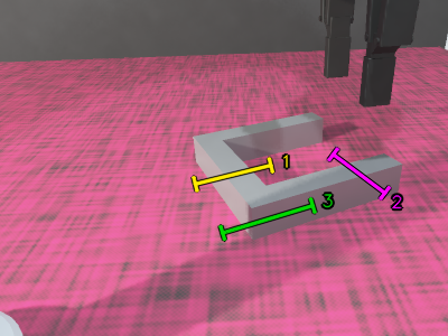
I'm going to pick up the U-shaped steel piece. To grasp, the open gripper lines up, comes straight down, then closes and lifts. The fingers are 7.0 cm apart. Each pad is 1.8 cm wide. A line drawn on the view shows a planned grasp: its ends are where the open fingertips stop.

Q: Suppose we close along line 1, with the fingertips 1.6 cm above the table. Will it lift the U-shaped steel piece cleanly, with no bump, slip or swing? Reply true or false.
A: false
